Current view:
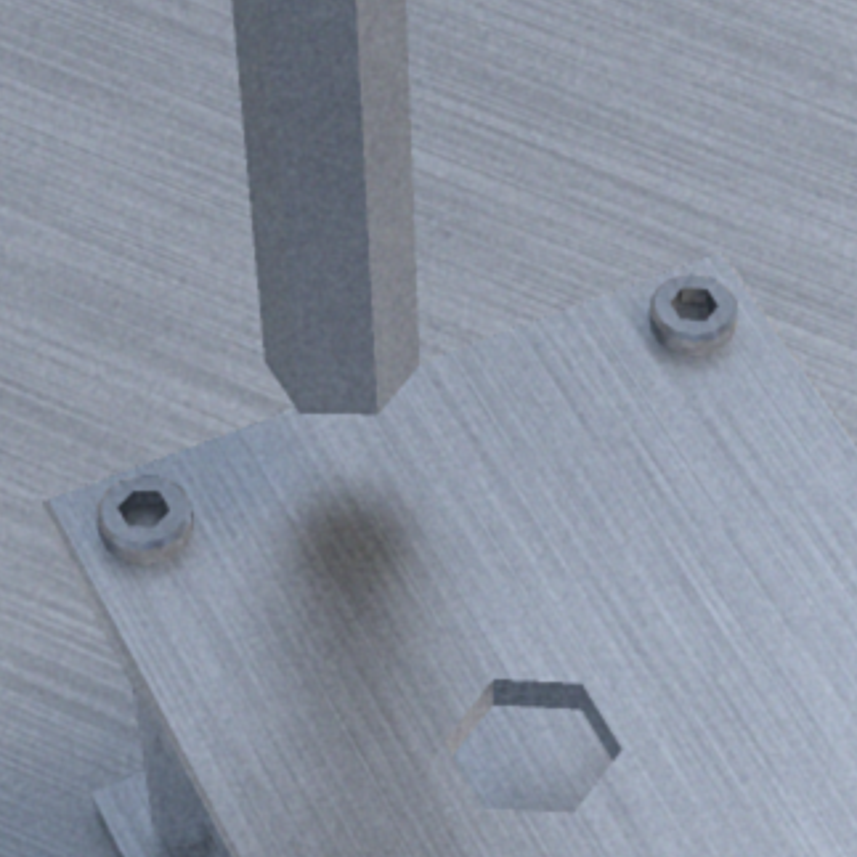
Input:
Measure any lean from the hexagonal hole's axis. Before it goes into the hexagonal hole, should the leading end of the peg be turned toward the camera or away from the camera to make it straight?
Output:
away

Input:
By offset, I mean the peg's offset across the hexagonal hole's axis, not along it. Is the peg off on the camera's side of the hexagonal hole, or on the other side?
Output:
the other side

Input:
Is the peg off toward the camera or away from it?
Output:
away

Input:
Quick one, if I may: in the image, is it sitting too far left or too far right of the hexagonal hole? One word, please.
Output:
left

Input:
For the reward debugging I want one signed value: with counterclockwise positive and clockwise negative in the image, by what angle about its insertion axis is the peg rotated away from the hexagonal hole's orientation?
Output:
2°
